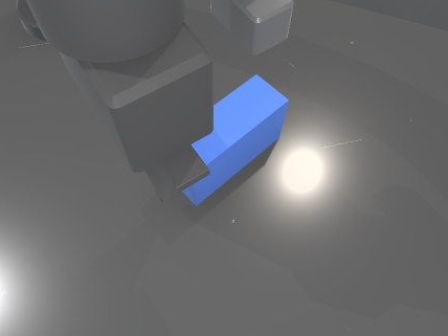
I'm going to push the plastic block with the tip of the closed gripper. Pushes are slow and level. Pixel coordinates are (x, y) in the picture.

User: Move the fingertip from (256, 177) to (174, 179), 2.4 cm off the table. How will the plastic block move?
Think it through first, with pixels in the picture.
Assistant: In the picture, it goes mostly left.
The center of mass is at (226, 140).
The push's line passes below the center of mass.
Pushing left, below the center of mass, turns it clockwise.
Answer: It slides, and turns clockwise by about 25° (seen from above).
